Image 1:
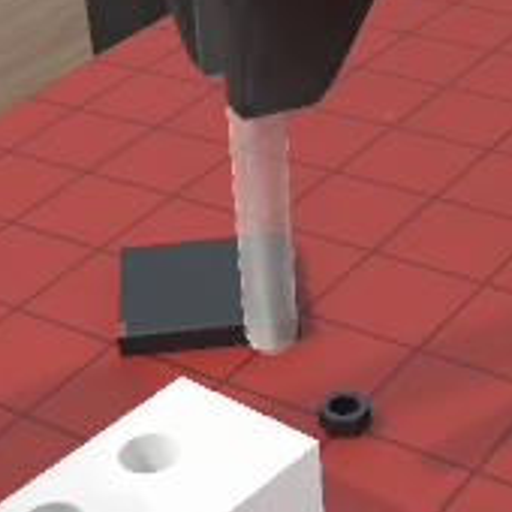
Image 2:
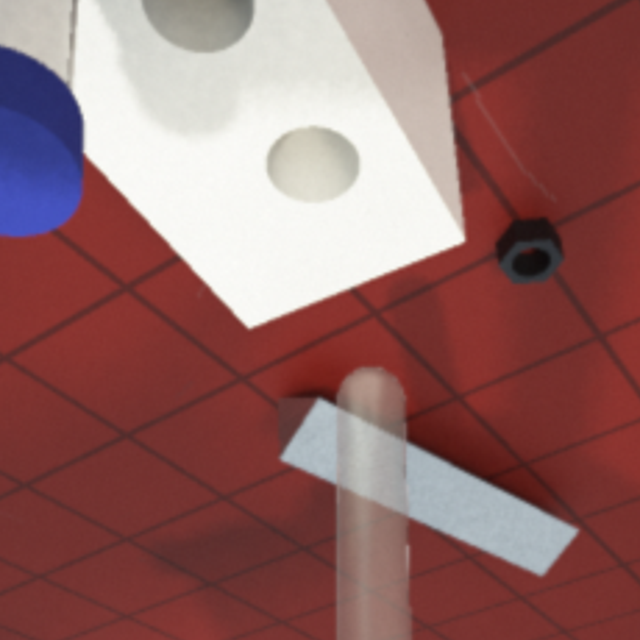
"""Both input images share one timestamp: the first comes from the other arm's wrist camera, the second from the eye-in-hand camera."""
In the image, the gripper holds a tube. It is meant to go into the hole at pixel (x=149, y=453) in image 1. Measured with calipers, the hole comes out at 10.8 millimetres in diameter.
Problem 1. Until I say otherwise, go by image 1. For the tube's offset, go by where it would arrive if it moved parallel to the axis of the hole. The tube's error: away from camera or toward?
Away from the camera.
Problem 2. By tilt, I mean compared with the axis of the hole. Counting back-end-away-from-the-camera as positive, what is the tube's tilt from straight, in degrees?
-3 degrees
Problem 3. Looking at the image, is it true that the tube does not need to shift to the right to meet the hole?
Yes
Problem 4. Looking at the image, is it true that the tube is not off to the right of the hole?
No
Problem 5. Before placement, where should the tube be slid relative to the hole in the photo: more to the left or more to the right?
It should be slid more to the left.
